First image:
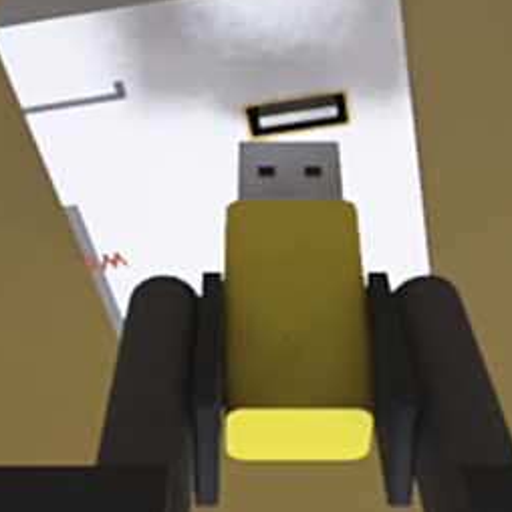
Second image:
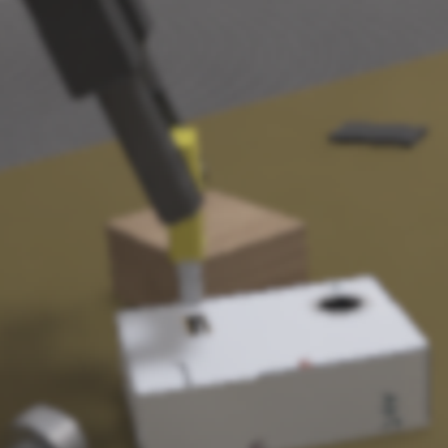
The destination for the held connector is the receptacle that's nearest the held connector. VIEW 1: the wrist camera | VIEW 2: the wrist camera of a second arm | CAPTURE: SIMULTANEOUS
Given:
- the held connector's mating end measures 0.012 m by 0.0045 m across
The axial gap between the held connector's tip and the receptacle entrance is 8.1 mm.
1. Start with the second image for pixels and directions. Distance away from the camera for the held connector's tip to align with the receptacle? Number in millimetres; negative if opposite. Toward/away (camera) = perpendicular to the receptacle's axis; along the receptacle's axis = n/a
1

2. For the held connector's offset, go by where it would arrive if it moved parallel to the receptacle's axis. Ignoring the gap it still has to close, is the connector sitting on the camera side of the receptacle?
Yes
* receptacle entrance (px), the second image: (197, 324)
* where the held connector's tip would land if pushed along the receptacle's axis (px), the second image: (195, 327)
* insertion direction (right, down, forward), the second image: [0.06, 0.97, 0.23]
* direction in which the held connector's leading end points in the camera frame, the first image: [0.00, -0.75, 0.66]

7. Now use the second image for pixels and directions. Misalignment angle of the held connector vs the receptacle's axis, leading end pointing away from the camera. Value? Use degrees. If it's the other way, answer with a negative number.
0
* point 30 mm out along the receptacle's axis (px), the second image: (186, 212)
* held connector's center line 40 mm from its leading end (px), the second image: (178, 142)
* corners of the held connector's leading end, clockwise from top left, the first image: (237, 139), (339, 139), (337, 169), (237, 169)
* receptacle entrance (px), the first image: (297, 115)
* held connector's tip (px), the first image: (288, 154)
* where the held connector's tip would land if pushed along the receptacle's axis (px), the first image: (286, 112)
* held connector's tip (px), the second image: (192, 297)
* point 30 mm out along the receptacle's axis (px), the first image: (305, 291)

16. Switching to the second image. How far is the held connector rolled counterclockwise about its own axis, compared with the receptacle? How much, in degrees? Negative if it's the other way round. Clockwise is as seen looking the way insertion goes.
-11

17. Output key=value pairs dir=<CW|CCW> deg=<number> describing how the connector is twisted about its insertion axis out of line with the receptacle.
dir=CW deg=11
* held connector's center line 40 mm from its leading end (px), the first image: (298, 425)
